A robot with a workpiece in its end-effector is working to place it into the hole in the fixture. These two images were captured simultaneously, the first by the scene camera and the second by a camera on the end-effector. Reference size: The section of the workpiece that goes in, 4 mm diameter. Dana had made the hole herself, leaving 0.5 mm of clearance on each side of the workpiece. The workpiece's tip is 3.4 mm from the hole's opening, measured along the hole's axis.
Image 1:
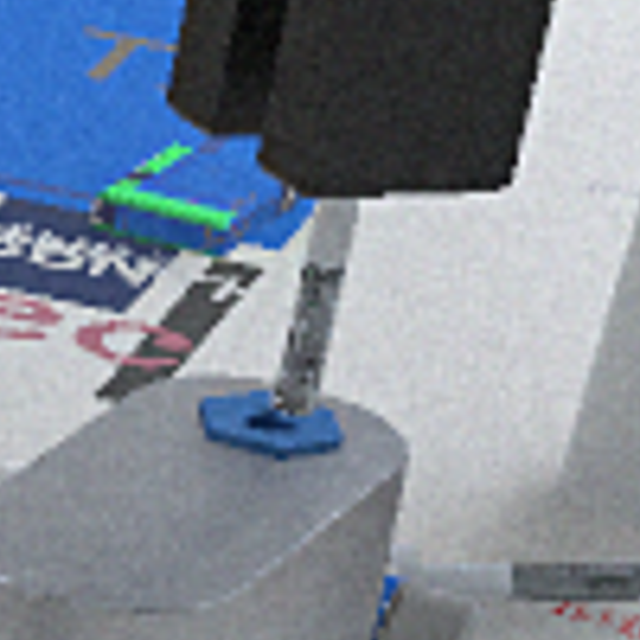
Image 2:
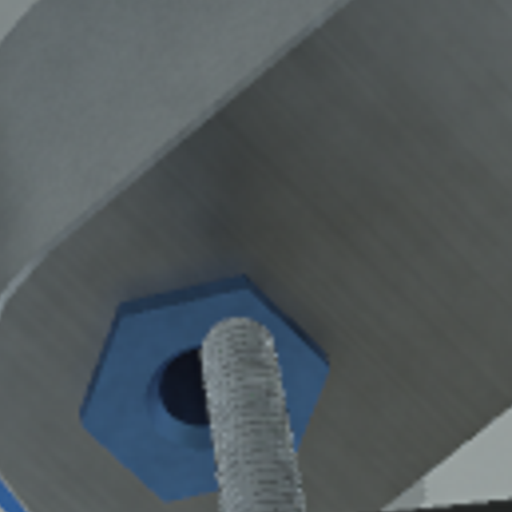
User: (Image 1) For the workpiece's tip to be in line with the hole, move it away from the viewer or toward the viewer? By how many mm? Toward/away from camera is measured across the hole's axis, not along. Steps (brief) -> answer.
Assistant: Image 1: tip at (293, 408), hole at (271, 418)
Image 2: tip at (237, 348), hole at (205, 397)
Let g be the gap along the axis, d the offset away from image 1's camera, and s the offset to the right in image 1
s ≈ 1.7 mm
In image 1 it looks 1.3 mm out along the axis: 0.93 g + 0.36 d = 1.3
In image 2 it looks 2.1 mm across the axis (right is positive): -0.63 d - 0.78 s = 2.1
Solving: g = 3.5 mm, d = -5.4 mm
So: 5.4 mm away

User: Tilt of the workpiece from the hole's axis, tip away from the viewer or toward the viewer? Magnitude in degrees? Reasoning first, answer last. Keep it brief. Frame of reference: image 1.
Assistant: Tip at (293, 408)
10 mm back along its center line: (316, 304)
If it were straight, that would be at (313, 304)
The difference has a component of 0.7 px away from the viewer
At about 3.82 px/mm, that's 0.7 / 3.82 = 0.2 mm
Its back end leans asin(0.2 / 10) = 1° that way, so its tip points toward the viewer
So: 1 degree toward

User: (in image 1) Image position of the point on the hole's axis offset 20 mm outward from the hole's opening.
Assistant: (310, 213)

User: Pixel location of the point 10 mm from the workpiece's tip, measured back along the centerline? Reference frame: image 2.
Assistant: (259, 488)

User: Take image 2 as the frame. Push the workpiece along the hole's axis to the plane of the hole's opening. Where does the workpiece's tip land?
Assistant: (229, 307)

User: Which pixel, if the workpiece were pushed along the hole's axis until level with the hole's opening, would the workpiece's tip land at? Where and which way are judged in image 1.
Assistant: (286, 442)
